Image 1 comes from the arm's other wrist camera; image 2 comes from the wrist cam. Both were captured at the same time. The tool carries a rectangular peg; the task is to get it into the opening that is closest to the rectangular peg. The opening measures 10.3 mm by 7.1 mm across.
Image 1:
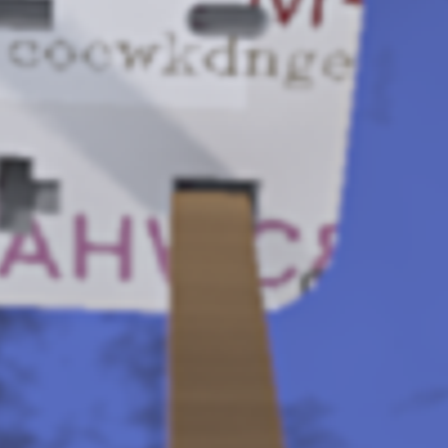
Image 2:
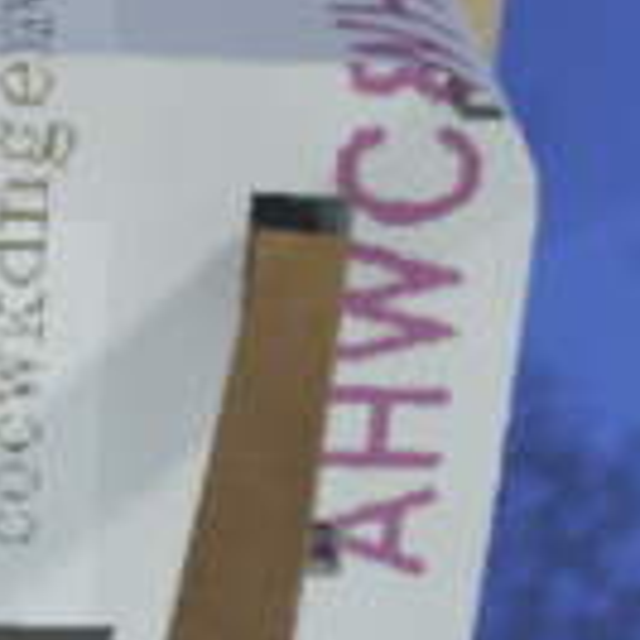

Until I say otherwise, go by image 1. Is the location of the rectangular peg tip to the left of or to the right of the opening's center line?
left

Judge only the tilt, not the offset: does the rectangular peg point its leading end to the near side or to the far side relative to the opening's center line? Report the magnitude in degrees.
far side, 11°

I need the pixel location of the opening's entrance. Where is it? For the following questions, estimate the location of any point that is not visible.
[215, 203]

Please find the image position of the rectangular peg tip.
[208, 215]

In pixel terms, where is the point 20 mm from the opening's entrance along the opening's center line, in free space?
[219, 307]

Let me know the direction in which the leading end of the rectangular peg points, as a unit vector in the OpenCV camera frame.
[-0.02, -0.27, 0.96]

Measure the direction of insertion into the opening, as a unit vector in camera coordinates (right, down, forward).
[-0.01, -0.44, 0.90]

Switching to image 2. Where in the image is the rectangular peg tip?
[300, 291]

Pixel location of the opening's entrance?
[296, 262]

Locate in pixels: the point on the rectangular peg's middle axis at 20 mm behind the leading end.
[271, 447]

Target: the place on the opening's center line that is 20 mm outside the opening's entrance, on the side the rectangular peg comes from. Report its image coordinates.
[330, 416]

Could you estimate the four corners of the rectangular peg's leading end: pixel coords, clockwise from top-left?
[261, 227], [349, 235], [338, 355], [252, 346]

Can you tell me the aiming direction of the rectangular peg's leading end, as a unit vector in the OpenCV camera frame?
[0.18, -0.43, 0.88]

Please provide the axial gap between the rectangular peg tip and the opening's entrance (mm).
2.5 mm

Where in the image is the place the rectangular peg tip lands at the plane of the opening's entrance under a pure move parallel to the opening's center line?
[296, 274]

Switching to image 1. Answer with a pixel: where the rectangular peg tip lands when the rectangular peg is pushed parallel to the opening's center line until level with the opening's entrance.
[207, 203]

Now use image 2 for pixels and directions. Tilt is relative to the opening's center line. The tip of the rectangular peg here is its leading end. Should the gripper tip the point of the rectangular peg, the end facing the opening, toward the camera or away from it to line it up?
Toward the camera

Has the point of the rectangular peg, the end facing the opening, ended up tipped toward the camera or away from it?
Away from it
